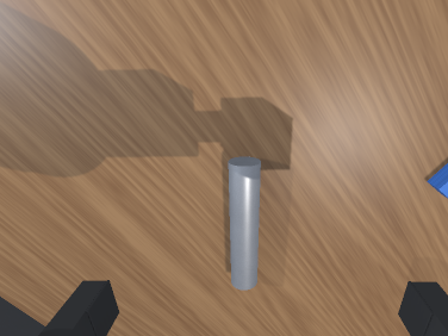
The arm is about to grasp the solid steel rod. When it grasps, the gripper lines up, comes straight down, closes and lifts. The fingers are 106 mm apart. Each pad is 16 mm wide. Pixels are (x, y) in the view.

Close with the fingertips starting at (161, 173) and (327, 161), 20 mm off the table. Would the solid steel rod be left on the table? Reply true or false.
true
